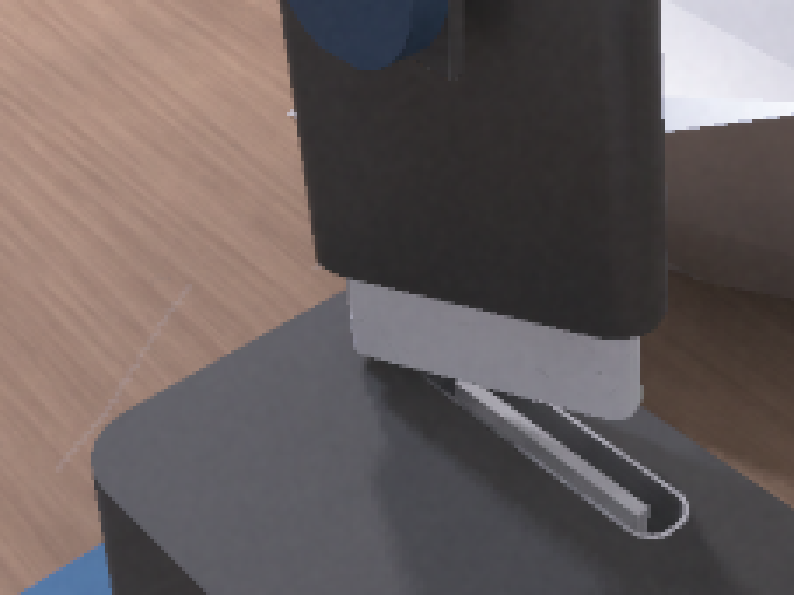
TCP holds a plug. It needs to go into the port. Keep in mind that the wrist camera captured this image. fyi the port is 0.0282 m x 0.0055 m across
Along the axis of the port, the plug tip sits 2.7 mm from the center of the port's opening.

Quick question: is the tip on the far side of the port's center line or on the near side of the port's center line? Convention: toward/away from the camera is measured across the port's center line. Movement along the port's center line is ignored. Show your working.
Tip at (492, 372), port at (547, 434)
Gap along the axis ≈ 2.7 mm
Pushed straight in, it lands at (492, 395)
Its miss has a component of 37.2 px to the far side
Scale that way ≈ 7.95 px/mm
Offset = 37.2 / 7.95 = 4.7 mm
Answer: Far side
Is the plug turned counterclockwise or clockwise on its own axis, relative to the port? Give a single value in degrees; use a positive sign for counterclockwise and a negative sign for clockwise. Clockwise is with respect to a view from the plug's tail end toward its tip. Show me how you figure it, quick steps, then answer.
Across its tip, its midline runs from (361, 338) to (637, 410)
Matched to the port, that would run from (392, 314) to (608, 439)
So it's rolled about 19° counterclockwise
Answer: 19
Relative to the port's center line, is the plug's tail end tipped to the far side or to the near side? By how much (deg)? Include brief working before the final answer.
If it were straight, the plug would be seen about 48° from end-on
It's seen about 53° from end-on
Its tail end leans 53 - 48 = 5° to the far side, so its tip points to the near side
Answer: Far side, 5 degrees
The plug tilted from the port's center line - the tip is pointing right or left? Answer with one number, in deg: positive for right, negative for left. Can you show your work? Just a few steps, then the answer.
Tip at (492, 372)
30 mm back along its center line: (466, 68)
If it were straight, that would be at (498, 82)
The difference has a component of 33.1 px left
At about 12.58 px/mm, that's 33.1 / 12.58 = 2.6 mm
Its tail end leans asin(2.6 / 30) = 5° that way, so its tip points right
Answer: 5
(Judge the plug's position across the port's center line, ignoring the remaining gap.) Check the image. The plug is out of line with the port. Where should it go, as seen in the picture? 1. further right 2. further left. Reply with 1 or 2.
1
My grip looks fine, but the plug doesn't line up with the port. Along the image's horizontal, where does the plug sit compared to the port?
To the left of it.
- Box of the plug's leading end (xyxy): [355, 328, 640, 422]
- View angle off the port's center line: 46 degrees
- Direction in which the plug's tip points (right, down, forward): [0.08, 0.90, 0.43]
